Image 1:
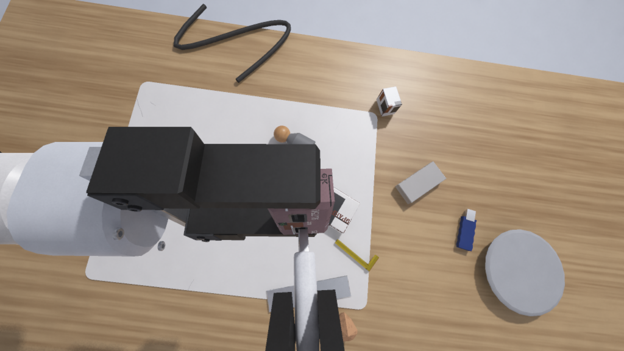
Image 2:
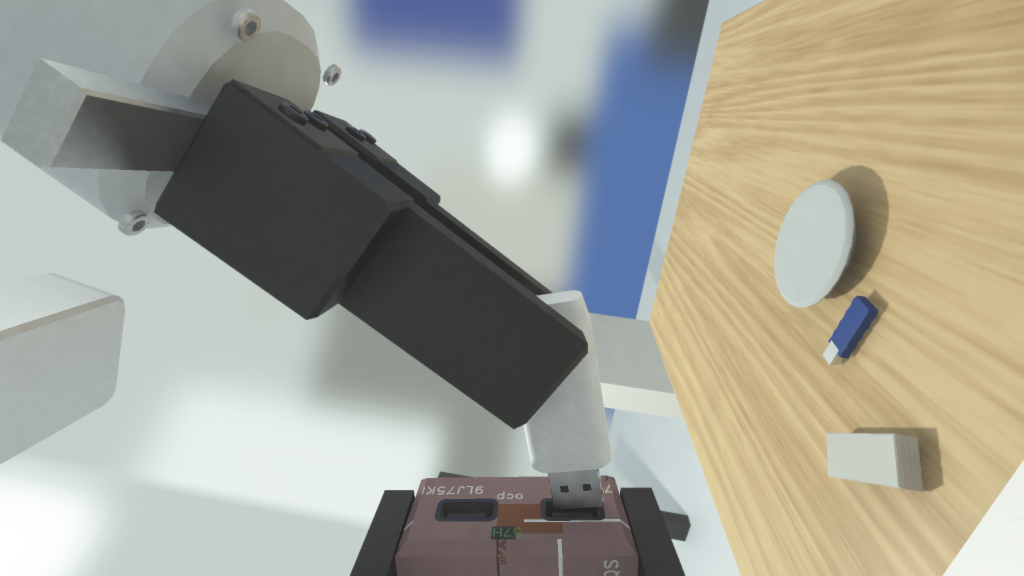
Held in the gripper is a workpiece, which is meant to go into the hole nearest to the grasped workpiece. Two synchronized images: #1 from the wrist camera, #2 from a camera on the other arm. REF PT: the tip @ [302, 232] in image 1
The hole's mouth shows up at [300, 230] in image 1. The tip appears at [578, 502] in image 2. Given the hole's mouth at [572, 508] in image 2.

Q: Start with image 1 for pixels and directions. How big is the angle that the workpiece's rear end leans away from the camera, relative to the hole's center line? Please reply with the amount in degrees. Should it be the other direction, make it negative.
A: -8
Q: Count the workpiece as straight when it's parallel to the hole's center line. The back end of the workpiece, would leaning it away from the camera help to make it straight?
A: Yes
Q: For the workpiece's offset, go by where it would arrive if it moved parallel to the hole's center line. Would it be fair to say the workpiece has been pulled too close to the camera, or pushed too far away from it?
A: pushed
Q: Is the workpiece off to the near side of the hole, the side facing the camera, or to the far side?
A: far
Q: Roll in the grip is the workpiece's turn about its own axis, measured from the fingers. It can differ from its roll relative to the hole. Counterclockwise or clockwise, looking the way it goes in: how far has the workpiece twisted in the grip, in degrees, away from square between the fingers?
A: clockwise, 6 degrees
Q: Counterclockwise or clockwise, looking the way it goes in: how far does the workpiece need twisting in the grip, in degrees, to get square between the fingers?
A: counterclockwise, 6 degrees
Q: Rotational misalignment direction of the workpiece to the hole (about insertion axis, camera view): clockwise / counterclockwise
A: clockwise
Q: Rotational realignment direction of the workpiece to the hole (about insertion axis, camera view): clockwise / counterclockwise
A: counterclockwise
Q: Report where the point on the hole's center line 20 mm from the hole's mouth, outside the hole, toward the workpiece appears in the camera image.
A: [301, 271]
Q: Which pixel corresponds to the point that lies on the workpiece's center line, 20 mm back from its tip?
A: [304, 273]
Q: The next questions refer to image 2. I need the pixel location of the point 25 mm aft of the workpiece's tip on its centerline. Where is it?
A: [562, 409]
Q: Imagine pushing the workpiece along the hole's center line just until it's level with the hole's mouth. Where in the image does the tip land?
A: [578, 505]
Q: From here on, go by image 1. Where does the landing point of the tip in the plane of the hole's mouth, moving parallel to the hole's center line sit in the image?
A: [302, 230]
